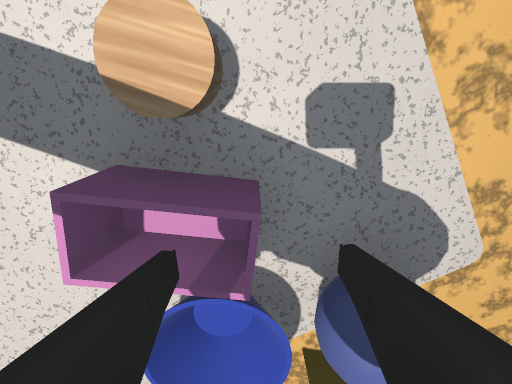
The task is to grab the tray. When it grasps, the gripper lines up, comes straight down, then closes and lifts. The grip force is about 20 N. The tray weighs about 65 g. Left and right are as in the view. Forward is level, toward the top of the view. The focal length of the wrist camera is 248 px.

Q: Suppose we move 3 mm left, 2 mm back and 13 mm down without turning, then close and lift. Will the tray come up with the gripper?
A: Yes
